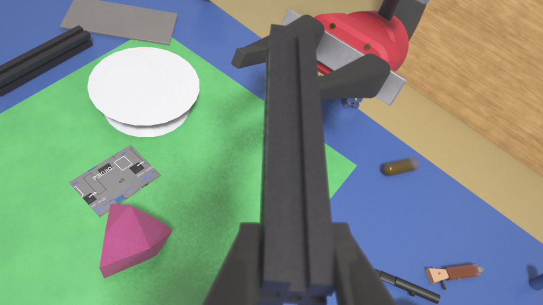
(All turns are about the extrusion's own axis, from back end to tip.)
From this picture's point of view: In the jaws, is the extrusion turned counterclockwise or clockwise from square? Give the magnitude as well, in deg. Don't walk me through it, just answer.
8° clockwise
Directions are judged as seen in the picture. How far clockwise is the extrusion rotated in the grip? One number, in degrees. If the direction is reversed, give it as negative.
8
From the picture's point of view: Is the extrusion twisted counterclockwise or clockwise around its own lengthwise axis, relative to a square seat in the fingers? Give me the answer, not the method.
Clockwise
